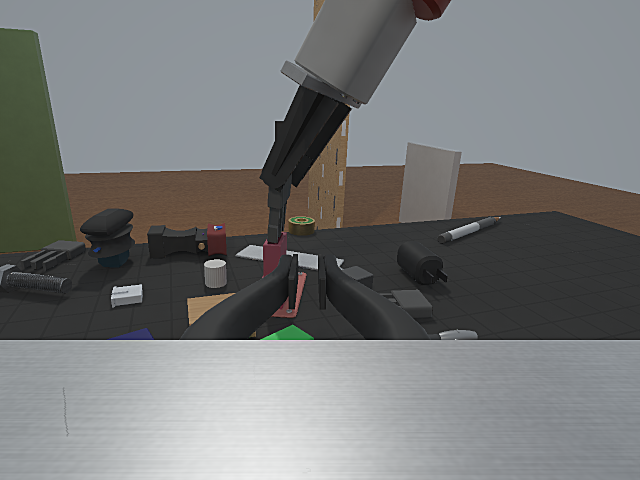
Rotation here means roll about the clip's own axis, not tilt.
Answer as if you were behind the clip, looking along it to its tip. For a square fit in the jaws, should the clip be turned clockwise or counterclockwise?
Clockwise

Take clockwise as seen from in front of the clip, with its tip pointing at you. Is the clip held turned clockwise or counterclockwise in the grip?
Clockwise

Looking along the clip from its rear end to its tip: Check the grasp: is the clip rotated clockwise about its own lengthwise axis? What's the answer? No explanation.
No

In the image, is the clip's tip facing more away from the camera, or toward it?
Away
